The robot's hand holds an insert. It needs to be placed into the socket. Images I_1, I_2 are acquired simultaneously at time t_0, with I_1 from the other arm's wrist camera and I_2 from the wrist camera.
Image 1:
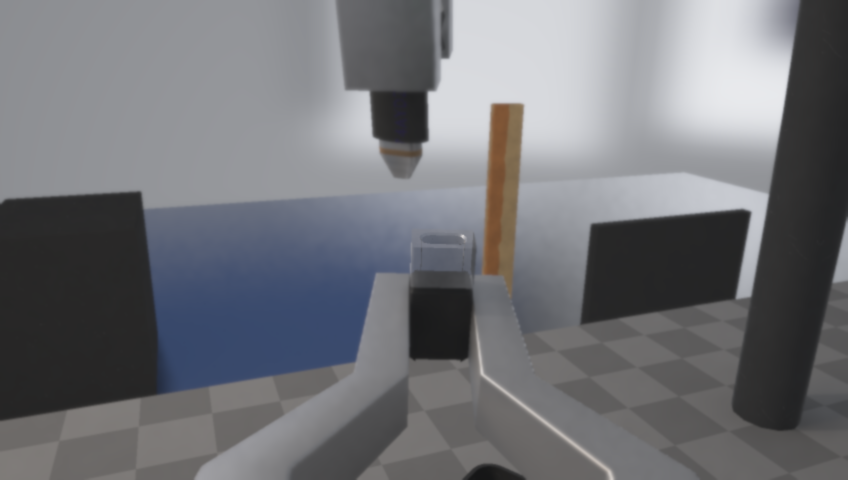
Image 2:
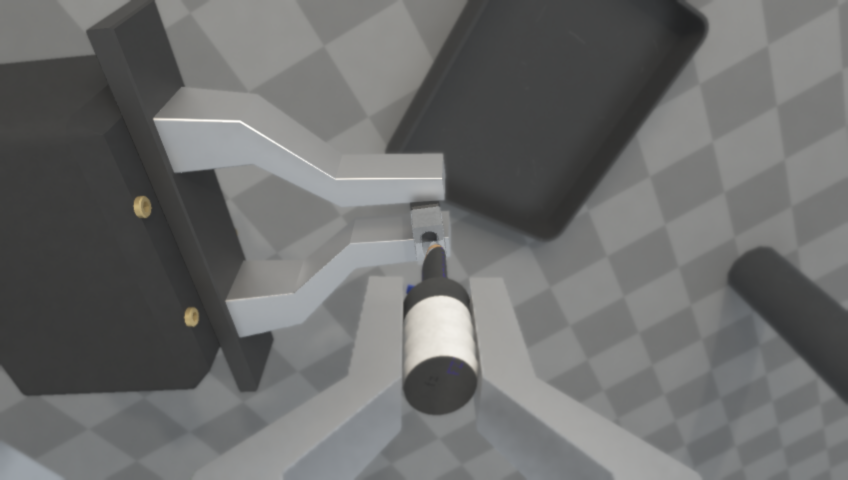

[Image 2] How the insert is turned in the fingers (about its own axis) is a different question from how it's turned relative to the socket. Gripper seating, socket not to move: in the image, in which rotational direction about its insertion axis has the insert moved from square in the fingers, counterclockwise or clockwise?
Clockwise

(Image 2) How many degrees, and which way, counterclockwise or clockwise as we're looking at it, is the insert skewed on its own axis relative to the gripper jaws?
14 degrees clockwise

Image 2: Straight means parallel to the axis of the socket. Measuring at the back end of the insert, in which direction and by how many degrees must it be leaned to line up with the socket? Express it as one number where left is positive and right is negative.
-2°

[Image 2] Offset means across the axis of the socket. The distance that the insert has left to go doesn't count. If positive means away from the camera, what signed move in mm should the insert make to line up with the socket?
+7 mm

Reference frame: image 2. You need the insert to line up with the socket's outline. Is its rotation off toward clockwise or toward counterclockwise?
It's off toward clockwise.

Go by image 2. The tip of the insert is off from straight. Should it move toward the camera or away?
toward

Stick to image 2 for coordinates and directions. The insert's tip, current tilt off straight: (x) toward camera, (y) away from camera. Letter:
y

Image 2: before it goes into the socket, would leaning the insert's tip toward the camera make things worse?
no
